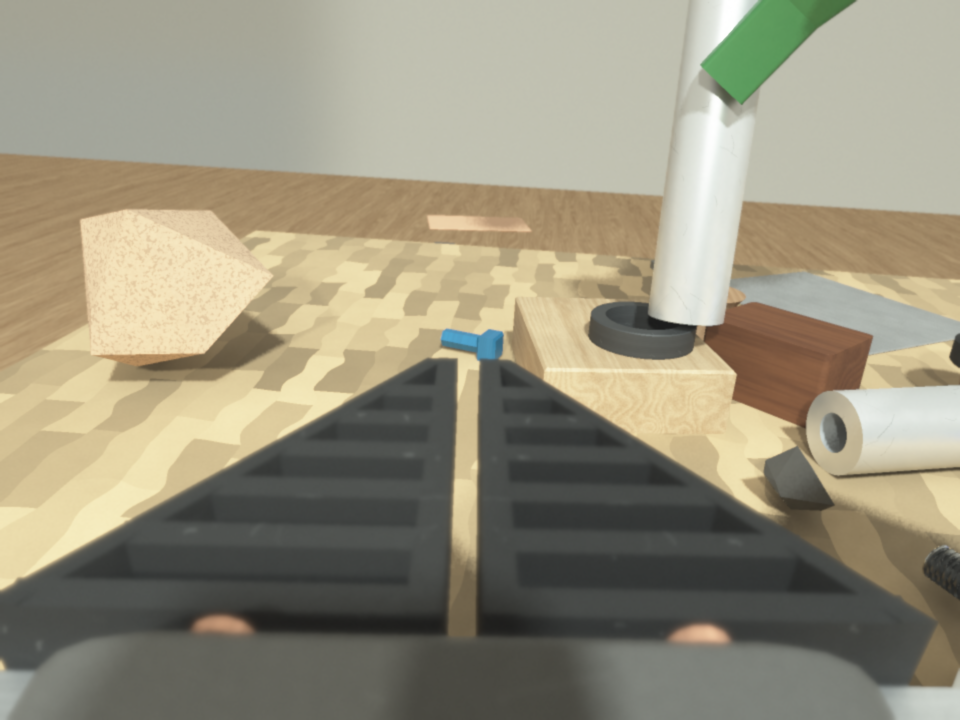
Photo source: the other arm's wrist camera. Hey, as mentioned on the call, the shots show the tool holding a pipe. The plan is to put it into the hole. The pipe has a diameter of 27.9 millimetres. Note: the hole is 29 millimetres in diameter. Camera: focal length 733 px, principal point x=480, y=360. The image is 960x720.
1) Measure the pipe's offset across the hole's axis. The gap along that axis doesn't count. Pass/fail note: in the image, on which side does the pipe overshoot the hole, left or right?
Right
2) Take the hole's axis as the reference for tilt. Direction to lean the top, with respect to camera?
Toward the camera.
